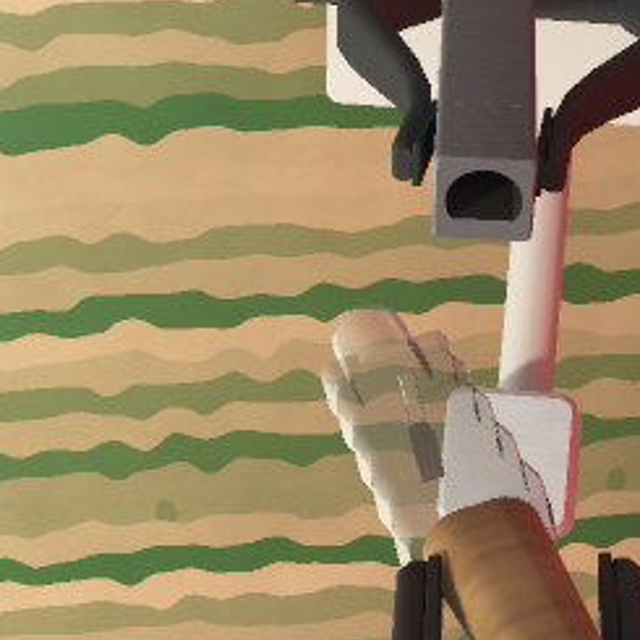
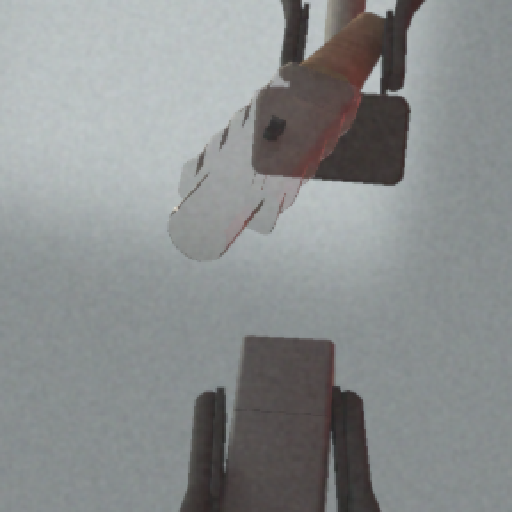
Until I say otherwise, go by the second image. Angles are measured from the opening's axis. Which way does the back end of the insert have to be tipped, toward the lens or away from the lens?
Toward the lens
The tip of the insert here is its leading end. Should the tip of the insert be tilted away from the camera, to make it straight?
Yes
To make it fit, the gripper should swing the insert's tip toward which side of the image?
Right
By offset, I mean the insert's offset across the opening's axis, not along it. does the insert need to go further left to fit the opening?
no
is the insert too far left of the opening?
yes
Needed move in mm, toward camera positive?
-11.9 mm
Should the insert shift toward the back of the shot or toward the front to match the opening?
Toward the back
